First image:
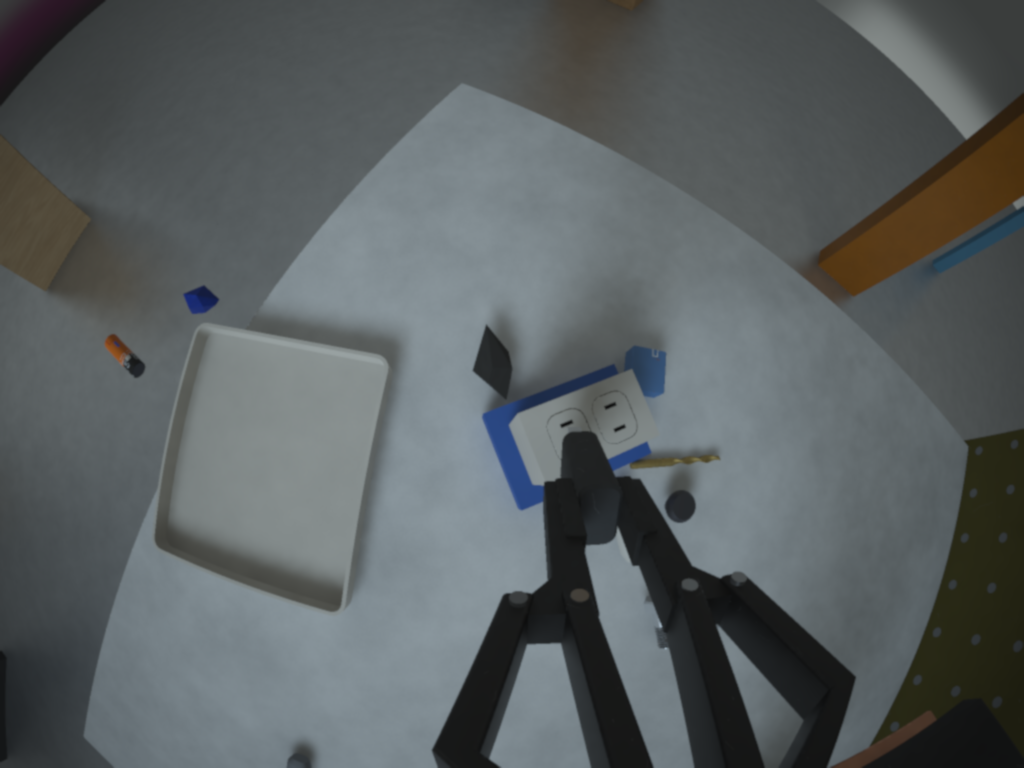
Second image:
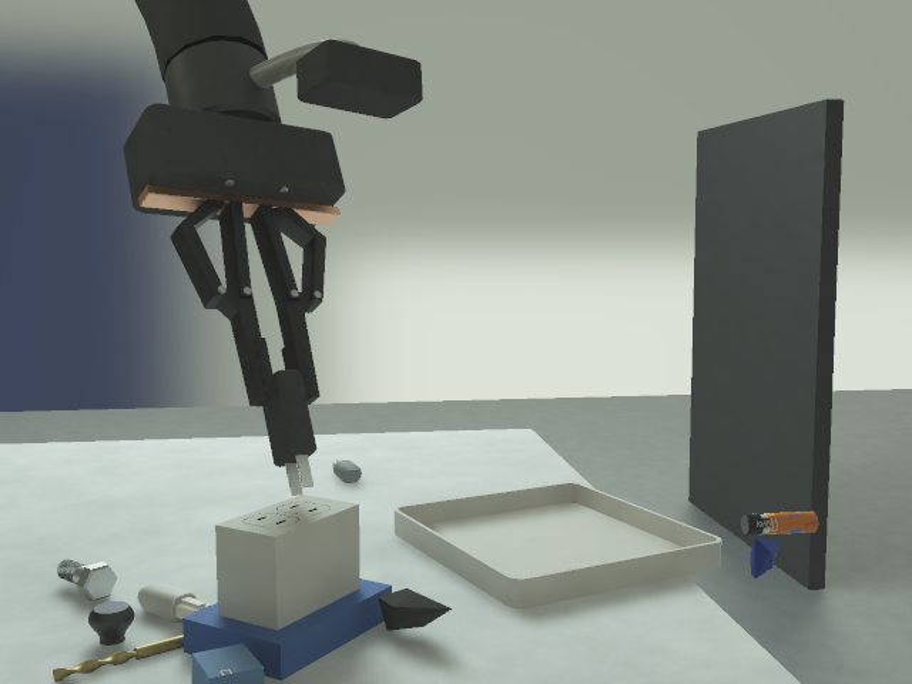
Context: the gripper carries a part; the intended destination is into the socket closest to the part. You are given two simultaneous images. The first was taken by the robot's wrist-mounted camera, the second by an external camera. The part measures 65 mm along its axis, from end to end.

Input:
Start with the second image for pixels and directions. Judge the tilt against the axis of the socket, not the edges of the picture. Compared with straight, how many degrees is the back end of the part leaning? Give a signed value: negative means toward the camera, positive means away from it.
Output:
+29.5°
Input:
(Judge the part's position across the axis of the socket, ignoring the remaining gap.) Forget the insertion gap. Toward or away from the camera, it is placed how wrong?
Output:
Too far away from the camera
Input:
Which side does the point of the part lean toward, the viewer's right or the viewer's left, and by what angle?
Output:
The viewer's right, 10.2°
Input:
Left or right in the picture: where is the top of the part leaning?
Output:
Left
